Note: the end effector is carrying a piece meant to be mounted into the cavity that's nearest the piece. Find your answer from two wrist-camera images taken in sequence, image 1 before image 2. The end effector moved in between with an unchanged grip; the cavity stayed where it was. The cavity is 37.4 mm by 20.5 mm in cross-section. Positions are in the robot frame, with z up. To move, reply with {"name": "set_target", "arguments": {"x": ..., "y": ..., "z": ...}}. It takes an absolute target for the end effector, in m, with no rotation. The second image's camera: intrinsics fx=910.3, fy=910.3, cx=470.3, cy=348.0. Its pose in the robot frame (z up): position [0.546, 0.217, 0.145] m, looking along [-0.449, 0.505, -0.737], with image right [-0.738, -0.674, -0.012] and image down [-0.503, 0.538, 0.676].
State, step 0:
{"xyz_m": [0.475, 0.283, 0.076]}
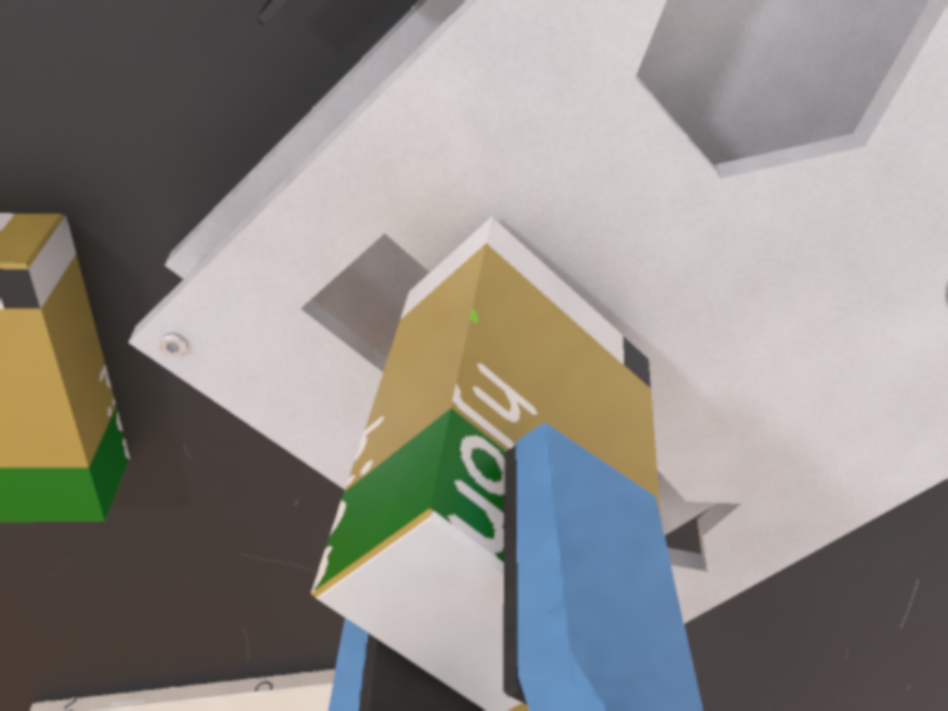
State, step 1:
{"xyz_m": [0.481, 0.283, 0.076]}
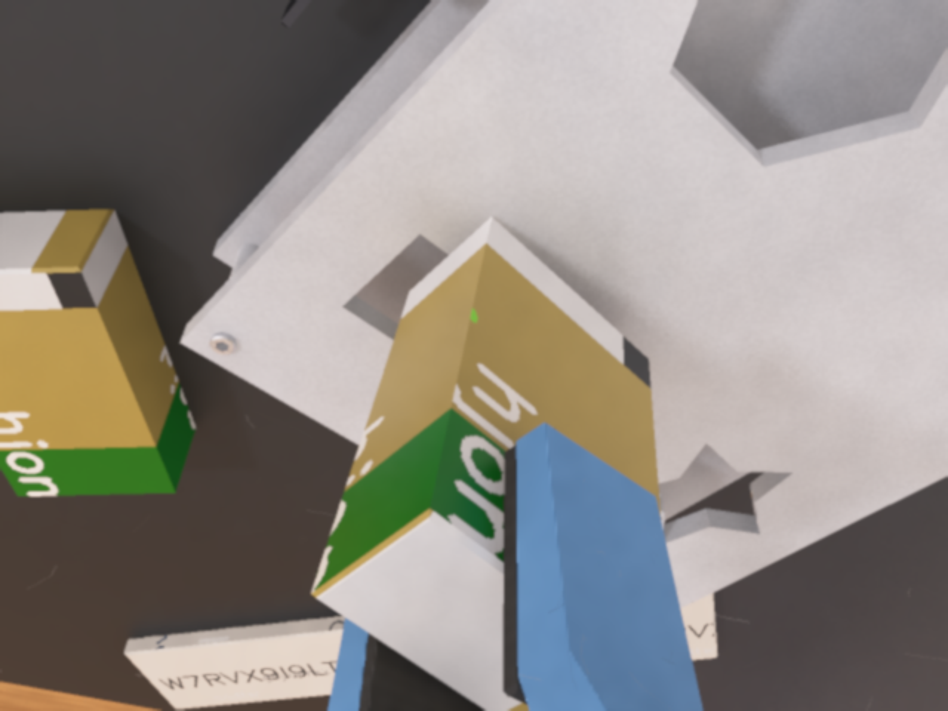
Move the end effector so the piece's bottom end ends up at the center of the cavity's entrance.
{"name": "set_target", "arguments": {"x": 0.486, "y": 0.294, "z": 0.073}}
